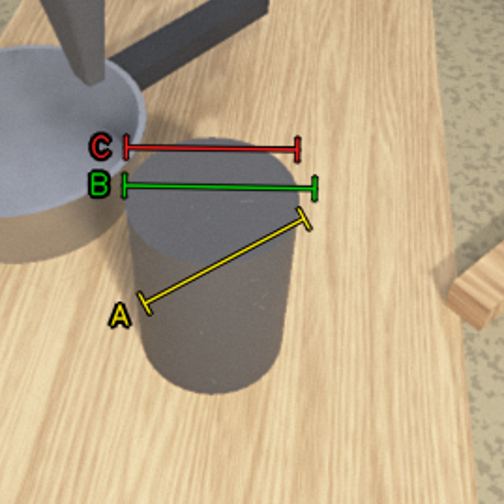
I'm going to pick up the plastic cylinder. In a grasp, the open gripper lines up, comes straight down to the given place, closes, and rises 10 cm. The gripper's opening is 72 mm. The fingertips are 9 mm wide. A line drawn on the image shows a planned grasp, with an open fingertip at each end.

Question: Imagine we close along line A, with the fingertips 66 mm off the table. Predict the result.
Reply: It's held firmly, and lifts cleanly.
